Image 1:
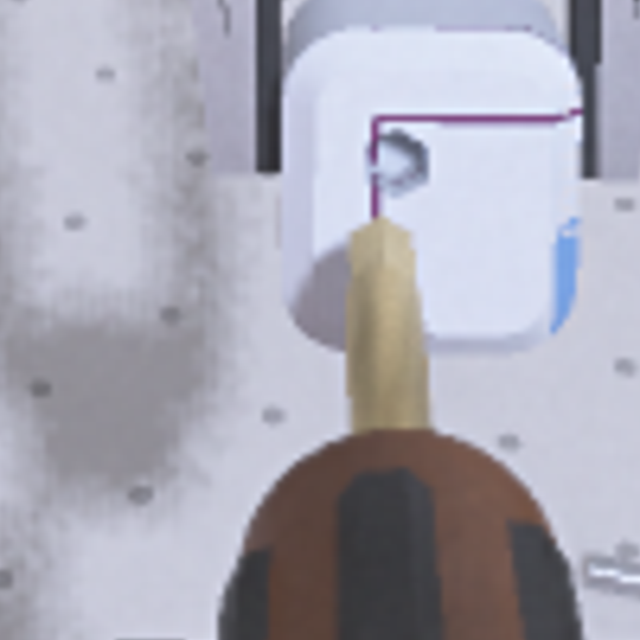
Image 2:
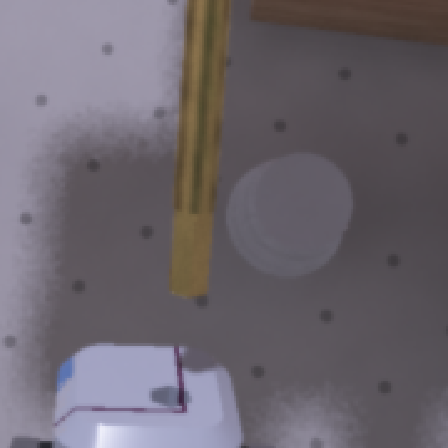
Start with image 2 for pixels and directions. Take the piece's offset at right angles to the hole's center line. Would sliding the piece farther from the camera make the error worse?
Yes
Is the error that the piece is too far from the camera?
Yes
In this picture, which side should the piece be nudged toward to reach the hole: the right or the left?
It should be nudged toward the left.
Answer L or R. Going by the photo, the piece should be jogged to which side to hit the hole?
L
